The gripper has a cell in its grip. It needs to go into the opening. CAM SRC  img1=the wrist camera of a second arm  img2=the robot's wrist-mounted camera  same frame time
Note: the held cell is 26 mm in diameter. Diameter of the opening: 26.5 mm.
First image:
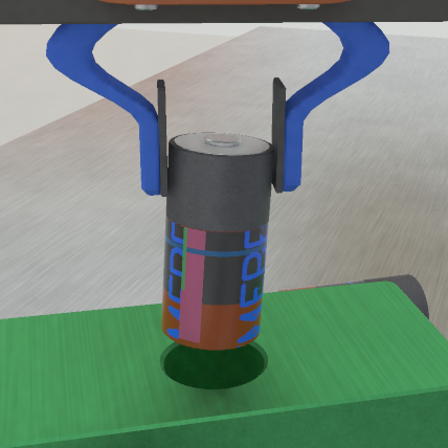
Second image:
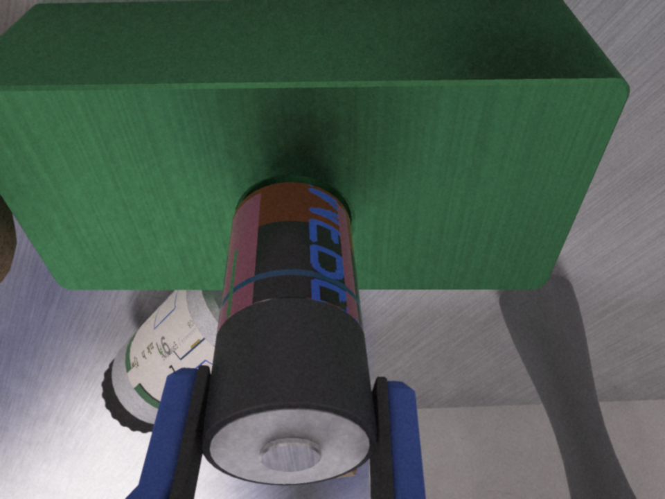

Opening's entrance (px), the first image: (214, 359)
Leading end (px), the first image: (210, 328)
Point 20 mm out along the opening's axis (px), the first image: (213, 290)
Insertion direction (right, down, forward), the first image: [-0.01, 0.93, 0.37]
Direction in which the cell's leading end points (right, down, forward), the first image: [-0.07, 0.95, 0.31]
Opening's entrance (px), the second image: (295, 222)
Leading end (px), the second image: (291, 229)
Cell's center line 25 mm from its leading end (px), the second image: (291, 318)
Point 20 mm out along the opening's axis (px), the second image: (289, 288)
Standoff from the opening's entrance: 6.8 mm
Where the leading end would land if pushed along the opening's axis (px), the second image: (293, 209)
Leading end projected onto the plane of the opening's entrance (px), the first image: (210, 351)
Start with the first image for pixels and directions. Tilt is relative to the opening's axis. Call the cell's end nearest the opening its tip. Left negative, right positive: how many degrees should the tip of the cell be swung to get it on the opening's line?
4°
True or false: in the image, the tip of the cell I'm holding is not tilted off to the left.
False
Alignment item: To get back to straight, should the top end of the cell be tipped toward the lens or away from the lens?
The top end should be tipped 4° toward the lens.
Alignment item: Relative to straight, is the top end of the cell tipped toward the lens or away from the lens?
The top end is tipped 4° away from the lens.
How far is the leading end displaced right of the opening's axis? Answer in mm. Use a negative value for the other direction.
-0.9
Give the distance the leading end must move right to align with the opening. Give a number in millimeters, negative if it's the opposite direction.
0.9
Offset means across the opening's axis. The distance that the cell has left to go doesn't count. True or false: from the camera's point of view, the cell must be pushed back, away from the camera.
False
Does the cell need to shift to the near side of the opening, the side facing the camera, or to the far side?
near
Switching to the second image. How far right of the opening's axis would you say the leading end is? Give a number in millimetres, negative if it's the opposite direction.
-0.7
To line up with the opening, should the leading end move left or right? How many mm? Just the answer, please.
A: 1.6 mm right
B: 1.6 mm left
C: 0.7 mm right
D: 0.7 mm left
C
